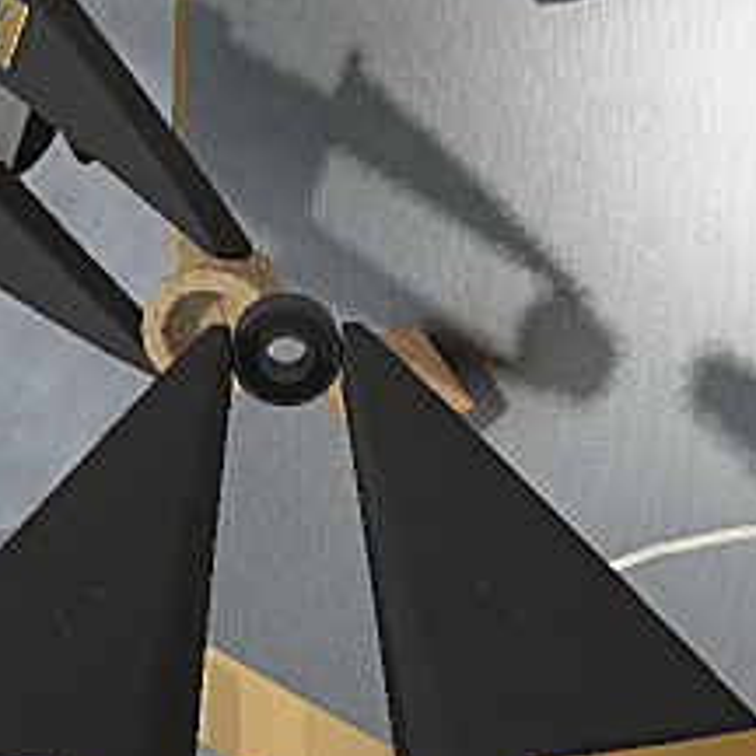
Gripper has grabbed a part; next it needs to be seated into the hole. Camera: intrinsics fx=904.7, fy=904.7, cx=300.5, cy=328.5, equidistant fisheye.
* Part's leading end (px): (286,343)
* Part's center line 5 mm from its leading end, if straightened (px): (283,355)
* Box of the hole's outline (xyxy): [164, 292, 252, 375]
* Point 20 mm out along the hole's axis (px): (191,377)
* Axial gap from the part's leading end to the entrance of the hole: 29.5 mm

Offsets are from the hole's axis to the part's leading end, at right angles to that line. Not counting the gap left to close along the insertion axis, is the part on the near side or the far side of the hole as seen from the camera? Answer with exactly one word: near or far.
near
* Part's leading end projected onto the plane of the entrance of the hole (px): (296,284)
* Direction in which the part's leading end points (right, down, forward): [-0.02, -0.36, 0.93]
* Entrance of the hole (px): (208,334)
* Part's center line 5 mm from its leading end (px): (286,355)

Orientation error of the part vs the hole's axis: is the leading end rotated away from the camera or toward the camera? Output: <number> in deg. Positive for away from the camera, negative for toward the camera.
1
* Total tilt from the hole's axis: 4 deg
